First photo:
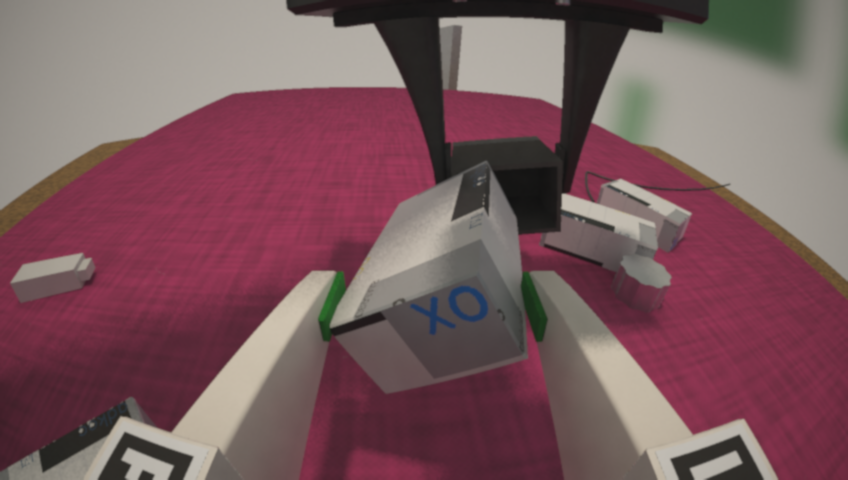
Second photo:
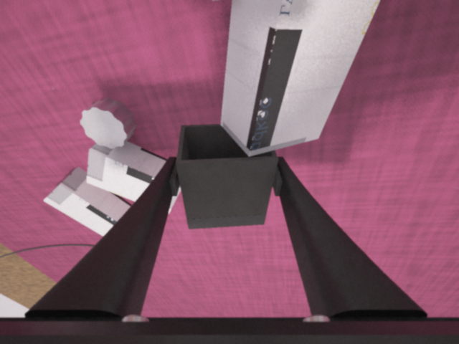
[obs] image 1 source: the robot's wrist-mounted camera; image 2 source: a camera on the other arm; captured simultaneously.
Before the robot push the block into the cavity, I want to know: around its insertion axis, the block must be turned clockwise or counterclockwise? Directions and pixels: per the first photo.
Clockwise
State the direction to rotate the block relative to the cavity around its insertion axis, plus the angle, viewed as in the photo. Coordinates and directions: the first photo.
clockwise, 23°
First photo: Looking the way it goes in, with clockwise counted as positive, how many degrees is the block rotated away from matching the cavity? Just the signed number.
-23
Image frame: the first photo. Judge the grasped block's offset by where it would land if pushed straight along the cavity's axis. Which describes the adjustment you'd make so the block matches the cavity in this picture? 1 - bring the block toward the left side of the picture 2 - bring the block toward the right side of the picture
2
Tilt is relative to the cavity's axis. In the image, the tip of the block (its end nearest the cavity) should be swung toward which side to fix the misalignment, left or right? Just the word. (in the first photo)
left
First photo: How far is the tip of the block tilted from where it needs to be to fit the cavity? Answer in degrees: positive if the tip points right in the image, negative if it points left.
+5°
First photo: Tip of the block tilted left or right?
Right
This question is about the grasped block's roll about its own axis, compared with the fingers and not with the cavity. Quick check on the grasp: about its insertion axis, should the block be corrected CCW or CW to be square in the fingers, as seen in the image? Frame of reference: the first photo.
CW
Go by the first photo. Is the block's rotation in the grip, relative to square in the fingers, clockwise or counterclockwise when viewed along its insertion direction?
Counterclockwise
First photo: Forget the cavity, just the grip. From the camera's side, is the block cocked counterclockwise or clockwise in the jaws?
counterclockwise
